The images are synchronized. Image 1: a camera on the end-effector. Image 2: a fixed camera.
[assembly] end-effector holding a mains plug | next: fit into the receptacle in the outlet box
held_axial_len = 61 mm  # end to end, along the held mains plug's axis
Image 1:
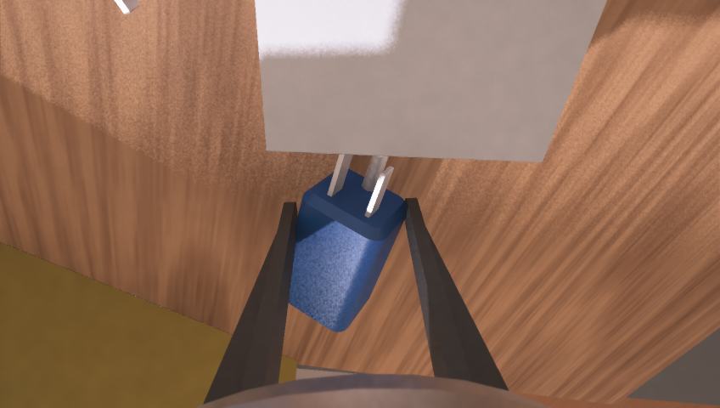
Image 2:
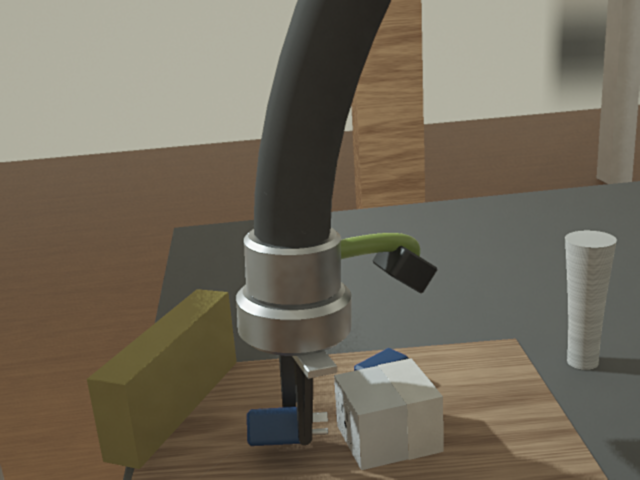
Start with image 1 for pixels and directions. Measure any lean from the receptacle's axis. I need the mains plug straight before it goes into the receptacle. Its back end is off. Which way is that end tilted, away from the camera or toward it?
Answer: Toward the camera.

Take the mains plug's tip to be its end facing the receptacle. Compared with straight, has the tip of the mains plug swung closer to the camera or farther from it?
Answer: farther

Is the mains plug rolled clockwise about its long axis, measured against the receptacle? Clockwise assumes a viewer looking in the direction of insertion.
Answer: No

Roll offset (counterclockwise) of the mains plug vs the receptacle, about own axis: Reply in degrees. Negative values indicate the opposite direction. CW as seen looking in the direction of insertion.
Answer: 30
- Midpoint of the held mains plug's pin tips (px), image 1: [375, 153]
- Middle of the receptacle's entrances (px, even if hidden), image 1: [373, 105]
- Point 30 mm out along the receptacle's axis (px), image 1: [364, 197]
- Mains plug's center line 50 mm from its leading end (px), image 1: [331, 275]
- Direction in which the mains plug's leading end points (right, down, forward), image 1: [0.28, -0.78, -0.56]
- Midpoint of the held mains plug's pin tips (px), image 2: [327, 423]
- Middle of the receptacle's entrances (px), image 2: [344, 418]
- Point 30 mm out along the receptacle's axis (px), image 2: [307, 426]
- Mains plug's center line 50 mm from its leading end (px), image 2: [262, 426]
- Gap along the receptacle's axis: 14.5 mm
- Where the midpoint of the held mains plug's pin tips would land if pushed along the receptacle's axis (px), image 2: [345, 419]
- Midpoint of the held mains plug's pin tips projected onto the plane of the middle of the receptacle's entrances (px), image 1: [380, 106]

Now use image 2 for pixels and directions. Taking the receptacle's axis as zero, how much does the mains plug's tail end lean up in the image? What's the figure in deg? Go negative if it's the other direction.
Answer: 9

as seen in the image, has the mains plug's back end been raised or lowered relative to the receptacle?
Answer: it's been raised.

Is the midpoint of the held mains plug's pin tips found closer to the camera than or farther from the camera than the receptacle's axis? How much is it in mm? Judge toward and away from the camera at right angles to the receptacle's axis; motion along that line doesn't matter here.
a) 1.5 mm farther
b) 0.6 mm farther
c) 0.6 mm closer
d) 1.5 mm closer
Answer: d

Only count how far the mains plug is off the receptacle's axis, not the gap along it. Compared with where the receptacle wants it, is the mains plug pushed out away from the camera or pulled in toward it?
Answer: Pulled in
